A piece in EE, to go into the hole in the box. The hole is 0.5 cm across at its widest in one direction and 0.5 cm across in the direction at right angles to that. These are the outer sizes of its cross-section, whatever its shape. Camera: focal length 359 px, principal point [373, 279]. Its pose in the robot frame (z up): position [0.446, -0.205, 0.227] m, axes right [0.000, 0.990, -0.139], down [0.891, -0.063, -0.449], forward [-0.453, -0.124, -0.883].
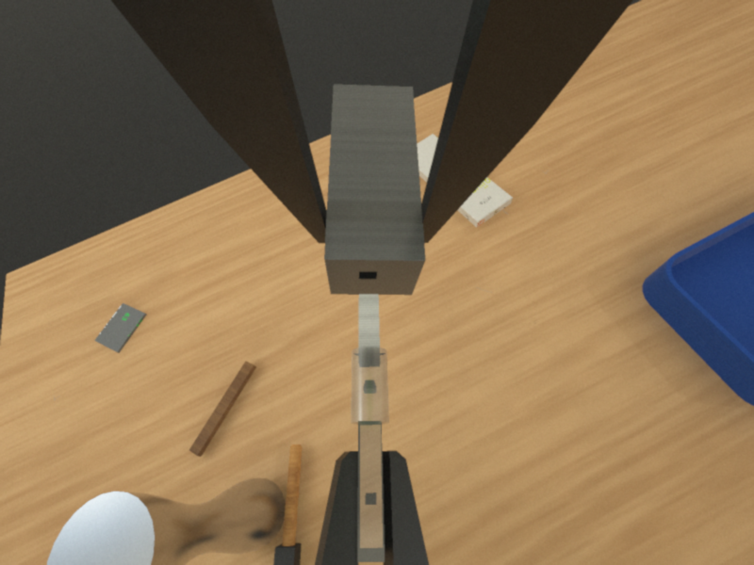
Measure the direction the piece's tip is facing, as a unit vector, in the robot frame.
[-1.00, -0.01, 0.02]
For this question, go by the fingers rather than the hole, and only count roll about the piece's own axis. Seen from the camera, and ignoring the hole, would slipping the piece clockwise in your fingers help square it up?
Yes
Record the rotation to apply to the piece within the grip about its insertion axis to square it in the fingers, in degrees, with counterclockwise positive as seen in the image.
-16°
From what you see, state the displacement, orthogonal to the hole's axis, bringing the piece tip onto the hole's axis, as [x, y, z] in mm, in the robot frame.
[-0.4, -1.3, -6.9]
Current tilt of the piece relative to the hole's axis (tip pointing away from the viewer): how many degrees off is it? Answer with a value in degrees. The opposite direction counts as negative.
2
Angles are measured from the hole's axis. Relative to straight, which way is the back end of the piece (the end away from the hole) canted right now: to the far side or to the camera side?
Camera side
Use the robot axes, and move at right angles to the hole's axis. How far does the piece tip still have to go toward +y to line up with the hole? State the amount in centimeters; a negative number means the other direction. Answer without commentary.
-0.13
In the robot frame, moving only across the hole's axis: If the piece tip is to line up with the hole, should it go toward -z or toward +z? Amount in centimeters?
-z, 0.69 cm
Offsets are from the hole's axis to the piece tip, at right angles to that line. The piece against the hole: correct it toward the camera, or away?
away
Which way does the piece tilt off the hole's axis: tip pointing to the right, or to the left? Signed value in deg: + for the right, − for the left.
0
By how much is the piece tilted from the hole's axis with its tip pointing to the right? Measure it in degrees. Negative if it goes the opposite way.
0
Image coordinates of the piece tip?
[368, 297]
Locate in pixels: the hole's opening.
[367, 275]
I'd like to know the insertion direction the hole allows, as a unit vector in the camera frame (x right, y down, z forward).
[-0.01, -0.92, 0.40]
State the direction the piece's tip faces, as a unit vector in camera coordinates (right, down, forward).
[-0.01, -0.90, 0.44]
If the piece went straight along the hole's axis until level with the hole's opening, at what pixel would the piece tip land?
[368, 264]
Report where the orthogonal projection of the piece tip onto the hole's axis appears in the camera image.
[367, 307]
